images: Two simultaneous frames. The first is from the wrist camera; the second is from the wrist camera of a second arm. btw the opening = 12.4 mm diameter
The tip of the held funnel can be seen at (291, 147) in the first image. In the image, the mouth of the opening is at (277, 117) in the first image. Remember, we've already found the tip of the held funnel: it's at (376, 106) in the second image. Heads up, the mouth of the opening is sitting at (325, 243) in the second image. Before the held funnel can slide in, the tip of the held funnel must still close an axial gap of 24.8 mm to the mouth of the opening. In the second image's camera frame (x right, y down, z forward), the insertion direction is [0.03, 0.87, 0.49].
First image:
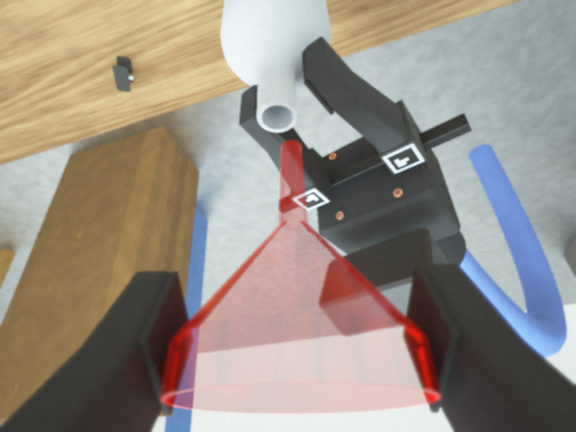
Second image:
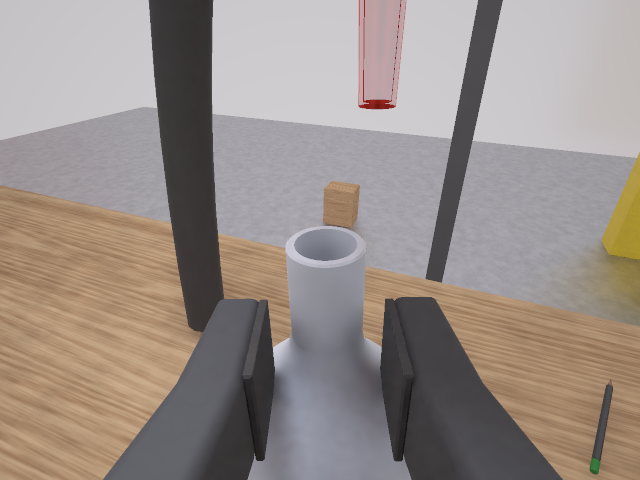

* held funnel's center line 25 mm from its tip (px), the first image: (293, 210)
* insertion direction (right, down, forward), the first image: [-0.02, -0.84, 0.54]
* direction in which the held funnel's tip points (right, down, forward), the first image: [0.00, -0.83, 0.56]
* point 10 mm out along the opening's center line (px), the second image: (324, 196)
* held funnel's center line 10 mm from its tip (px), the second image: (380, 42)
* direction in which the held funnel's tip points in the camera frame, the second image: [0.02, 0.89, 0.46]
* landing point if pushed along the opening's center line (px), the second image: (370, 231)
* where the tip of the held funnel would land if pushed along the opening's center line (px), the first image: (288, 97)

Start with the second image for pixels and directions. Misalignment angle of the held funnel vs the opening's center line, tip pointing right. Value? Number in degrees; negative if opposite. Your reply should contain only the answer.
0

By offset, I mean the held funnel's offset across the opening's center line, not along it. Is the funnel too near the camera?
No

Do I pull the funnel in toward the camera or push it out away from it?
Pull it in toward the camera, 5.5 mm.

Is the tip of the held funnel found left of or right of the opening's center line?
right

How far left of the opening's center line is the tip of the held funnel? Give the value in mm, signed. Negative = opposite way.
-9.0

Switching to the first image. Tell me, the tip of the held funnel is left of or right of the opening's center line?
right

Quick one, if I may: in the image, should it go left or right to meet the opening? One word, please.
left
